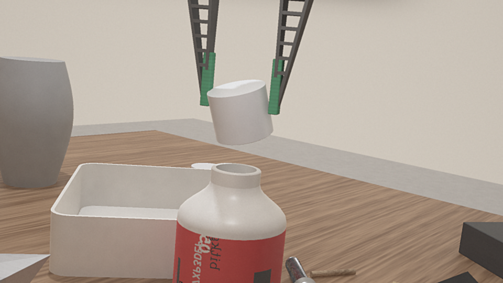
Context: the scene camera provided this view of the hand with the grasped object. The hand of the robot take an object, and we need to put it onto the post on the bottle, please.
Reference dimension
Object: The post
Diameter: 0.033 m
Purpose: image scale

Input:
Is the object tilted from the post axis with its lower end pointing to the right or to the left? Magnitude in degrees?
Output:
15 degrees right

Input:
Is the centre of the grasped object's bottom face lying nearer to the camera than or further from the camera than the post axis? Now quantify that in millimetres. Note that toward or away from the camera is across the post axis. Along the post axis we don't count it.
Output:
Unclear from this view: somewhere between 5.0 mm nearer and 8.0 mm further. I'd look again from closer, or from another side.

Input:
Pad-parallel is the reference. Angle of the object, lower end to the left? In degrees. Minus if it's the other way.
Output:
-11

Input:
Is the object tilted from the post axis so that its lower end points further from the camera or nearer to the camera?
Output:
further

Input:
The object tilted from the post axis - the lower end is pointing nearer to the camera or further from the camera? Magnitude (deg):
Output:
10 degrees further
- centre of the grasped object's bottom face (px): [244, 134]
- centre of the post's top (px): [236, 168]
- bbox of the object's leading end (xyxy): [216, 124, 273, 145]
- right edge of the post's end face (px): [260, 170]
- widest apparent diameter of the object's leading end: 58 px
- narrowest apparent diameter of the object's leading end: 18 px
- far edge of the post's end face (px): [236, 163]
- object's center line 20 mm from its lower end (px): [239, 105]
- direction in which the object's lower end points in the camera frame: [0.17, 0.93, 0.33]
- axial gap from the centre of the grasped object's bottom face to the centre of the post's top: 21.9 mm
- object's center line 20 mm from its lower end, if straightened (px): [247, 104]
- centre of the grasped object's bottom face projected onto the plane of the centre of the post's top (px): [242, 166]
